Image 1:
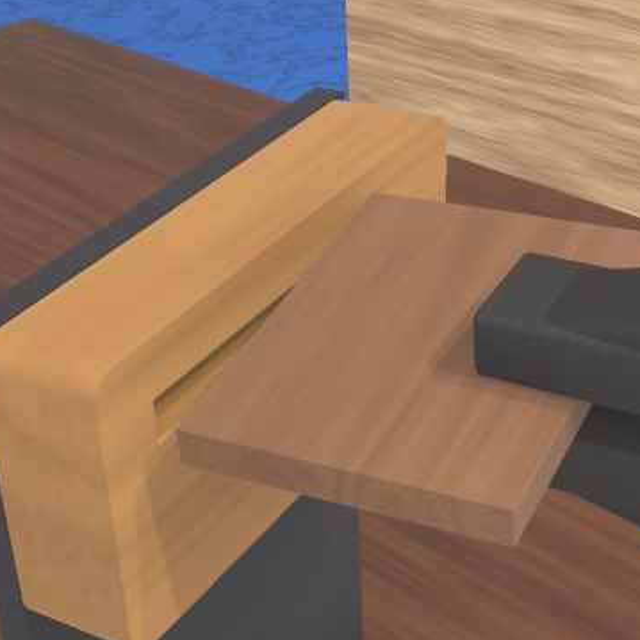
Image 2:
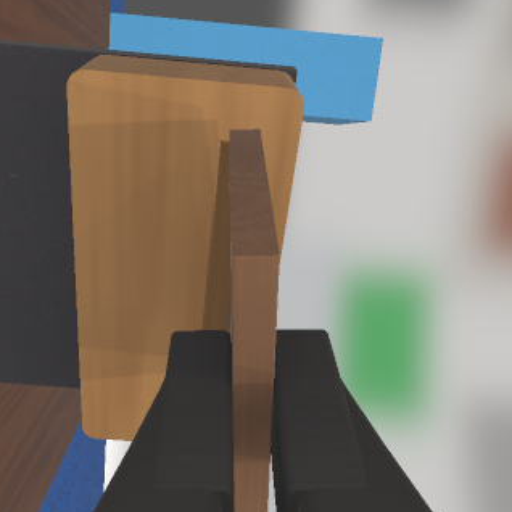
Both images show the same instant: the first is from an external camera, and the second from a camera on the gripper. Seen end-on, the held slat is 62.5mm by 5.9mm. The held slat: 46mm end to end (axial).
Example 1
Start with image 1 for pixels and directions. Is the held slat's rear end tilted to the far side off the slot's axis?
yes
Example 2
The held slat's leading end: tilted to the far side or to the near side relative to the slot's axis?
near side
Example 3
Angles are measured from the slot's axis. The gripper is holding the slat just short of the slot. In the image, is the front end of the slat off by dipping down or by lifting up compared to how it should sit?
down
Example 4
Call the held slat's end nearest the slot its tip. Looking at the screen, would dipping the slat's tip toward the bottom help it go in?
No
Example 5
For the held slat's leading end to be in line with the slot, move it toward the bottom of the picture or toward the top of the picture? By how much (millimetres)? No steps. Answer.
down, 1 mm
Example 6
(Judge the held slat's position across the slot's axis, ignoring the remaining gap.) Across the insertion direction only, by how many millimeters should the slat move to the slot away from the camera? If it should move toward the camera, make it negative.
+7 mm
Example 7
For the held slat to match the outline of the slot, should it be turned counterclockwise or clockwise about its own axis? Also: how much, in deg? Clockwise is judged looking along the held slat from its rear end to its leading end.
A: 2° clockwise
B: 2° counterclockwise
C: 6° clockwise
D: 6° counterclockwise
C
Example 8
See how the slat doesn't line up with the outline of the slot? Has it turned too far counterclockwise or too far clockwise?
counterclockwise
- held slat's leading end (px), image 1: (284, 316)
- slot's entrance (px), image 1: (280, 319)
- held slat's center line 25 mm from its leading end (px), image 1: (446, 347)
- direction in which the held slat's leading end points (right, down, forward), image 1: [-0.87, -0.21, 0.45]
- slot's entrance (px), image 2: (222, 276)
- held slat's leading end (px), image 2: (243, 266)
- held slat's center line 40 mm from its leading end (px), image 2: (250, 401)
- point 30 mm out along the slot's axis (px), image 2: (221, 356)
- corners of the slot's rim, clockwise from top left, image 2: (220, 142), (251, 145), (224, 381), (199, 379)
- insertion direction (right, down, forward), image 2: [0.01, -0.48, 0.88]
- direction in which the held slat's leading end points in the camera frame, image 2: [0.01, -0.55, 0.84]
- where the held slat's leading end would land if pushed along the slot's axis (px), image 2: (243, 257)
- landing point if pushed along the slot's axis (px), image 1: (258, 309)
